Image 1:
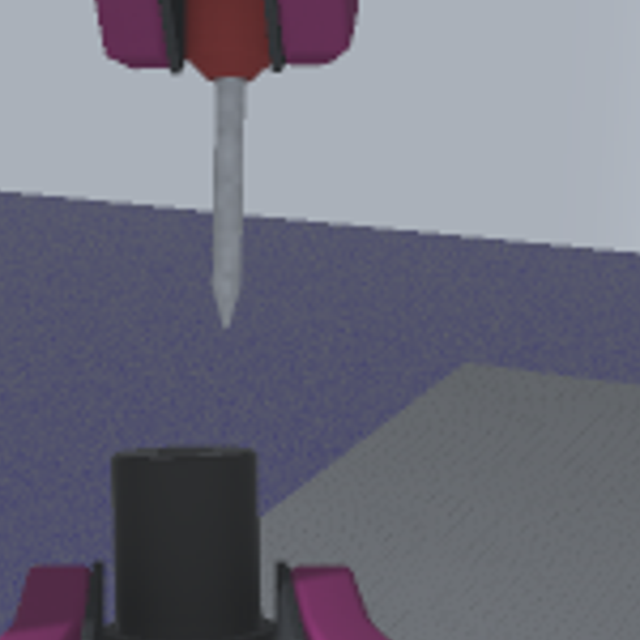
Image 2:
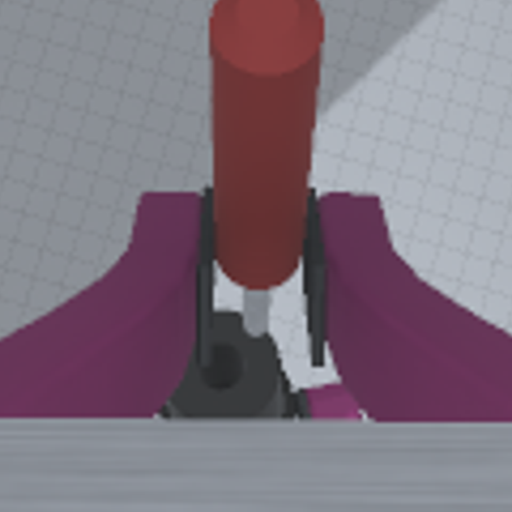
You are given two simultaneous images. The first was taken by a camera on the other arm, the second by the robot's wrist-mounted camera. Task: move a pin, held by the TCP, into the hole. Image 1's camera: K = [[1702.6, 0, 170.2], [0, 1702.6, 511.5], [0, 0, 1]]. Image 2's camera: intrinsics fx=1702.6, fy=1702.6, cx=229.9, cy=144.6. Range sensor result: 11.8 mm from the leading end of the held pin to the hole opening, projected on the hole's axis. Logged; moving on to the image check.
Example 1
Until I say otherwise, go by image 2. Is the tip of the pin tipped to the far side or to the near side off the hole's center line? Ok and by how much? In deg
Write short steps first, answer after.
Tip at (255,335)
50 mm back along its center line: (262,139)
If it were straight, that would be at (239,152)
The difference has a component of 10.1 px to the far side
At about 10.79 px/mm, that's 10.1 / 10.79 = 0.9 mm
Its tail end leans asin(0.9 / 50) = 1° that way, so its tip points to the near side
So: 1° to the near side

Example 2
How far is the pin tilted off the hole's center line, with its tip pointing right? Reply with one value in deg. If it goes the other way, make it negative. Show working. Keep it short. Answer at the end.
Tip at (255,335)
50 mm back along its center line: (262,139)
If it were straight, that would be at (239,152)
The difference has a component of 24.5 px right
At about 11.83 px/mm, that's 24.5 / 11.83 = 2.1 mm
Its tail end leans asin(2.1 / 50) = 2° that way, so its tip points left
So: -2
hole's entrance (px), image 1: (184,451)
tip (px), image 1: (225,328)
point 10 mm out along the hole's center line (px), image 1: (181,348)
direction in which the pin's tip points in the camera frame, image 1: [-0.01, 0.99, 0.10]
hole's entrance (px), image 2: (220,366)
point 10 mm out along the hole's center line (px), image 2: (216,339)
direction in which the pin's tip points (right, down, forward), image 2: [0.00, 0.43, 0.90]
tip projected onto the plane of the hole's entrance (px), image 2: (258,366)
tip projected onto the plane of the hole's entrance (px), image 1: (228,451)

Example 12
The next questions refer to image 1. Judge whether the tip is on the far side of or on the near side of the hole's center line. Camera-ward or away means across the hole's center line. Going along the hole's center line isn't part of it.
near side

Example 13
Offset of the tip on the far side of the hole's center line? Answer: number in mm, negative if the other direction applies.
-1.0
